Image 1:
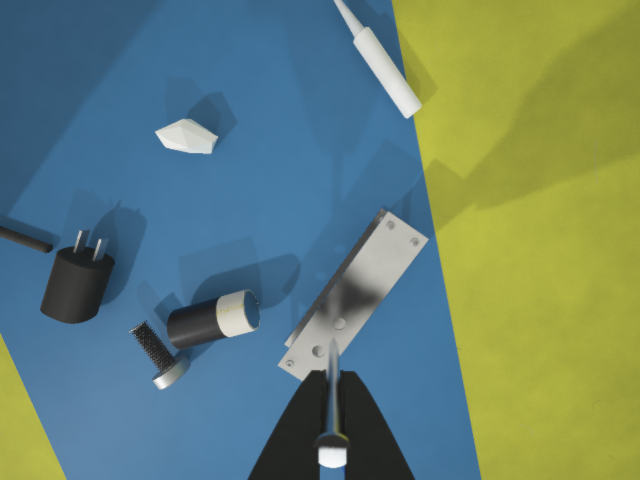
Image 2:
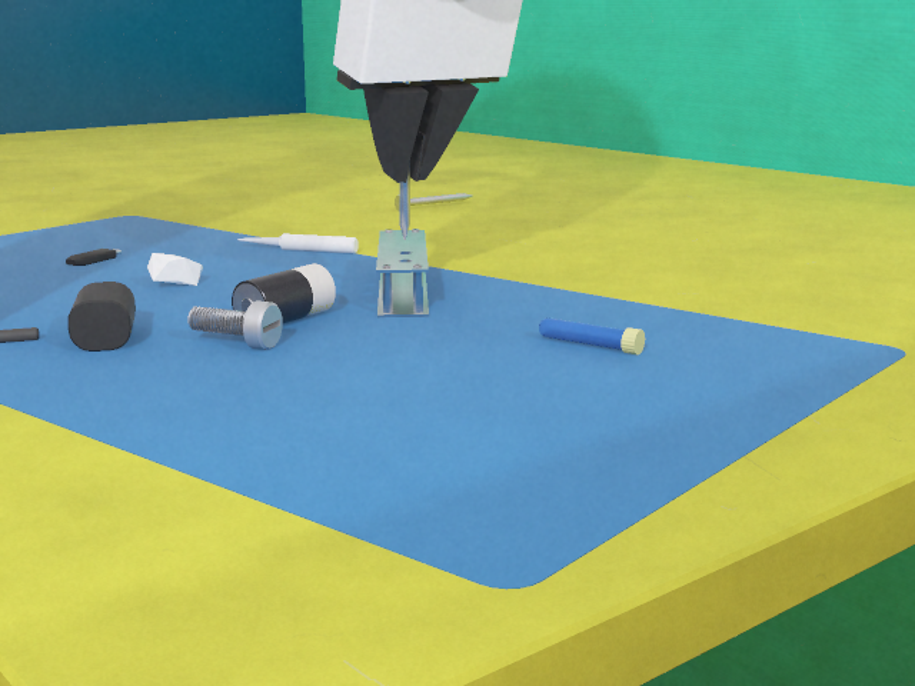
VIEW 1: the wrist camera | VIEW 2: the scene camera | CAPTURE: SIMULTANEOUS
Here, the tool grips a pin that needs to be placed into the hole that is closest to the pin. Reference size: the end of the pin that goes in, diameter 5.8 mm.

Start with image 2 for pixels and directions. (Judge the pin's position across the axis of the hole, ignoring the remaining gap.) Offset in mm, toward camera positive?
5.3 mm
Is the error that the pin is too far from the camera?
No
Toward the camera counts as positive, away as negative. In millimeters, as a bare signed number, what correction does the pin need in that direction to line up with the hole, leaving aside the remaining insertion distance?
-5.3
